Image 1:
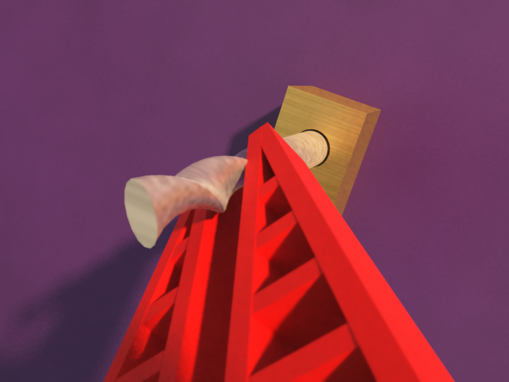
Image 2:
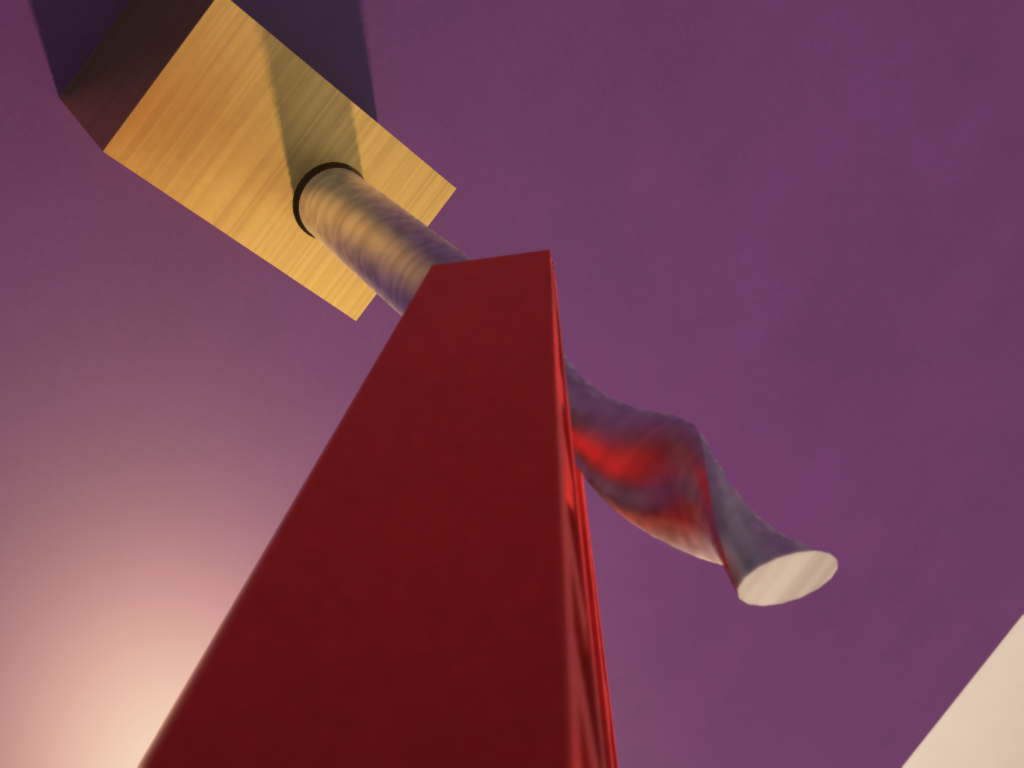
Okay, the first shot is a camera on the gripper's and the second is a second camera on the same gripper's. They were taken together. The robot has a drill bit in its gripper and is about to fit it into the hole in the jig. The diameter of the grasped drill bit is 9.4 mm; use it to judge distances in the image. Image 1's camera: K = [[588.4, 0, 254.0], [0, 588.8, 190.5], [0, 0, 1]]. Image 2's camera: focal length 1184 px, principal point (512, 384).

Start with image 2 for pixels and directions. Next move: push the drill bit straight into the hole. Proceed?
Yes. It's lined up and straight, so guide it straight in.
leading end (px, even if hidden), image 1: (310, 148)
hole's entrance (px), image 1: (311, 148)
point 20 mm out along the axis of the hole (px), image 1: (289, 156)
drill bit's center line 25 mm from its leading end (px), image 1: (282, 159)
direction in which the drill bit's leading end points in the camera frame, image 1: [0.34, -0.16, 0.92]
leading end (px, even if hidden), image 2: (331, 202)
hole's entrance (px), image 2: (331, 201)
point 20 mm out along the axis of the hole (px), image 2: (396, 255)
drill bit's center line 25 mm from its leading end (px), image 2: (415, 271)
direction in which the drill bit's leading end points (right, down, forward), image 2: [-0.49, -0.42, 0.77]
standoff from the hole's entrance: 0.2 mm
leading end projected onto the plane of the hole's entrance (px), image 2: (331, 201)
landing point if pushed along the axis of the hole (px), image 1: (311, 148)
